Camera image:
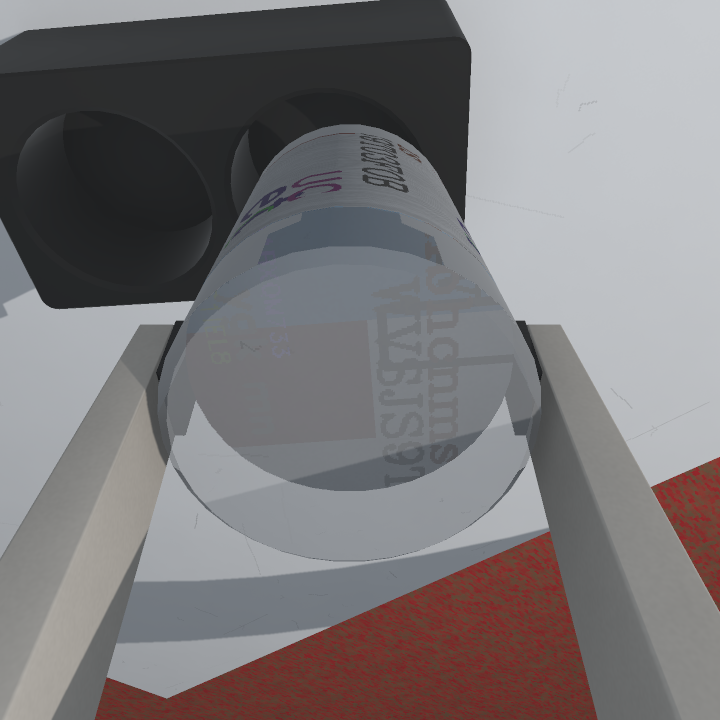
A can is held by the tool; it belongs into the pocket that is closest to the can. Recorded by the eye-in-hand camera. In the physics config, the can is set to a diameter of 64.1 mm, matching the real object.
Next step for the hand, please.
Swing the can's back end 11 degrees away from the camera, pivoting on its leading end. Move the can 8 mm left. Then guide it straight in.
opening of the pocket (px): (327, 195)
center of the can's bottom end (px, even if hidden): (350, 228)
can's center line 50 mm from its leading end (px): (350, 291)
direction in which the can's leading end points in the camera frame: [-0.01, -0.50, 0.87]
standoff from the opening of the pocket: 23 mm
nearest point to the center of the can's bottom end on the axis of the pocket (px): (324, 227)
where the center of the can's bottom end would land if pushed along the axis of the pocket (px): (351, 197)
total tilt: 11 degrees
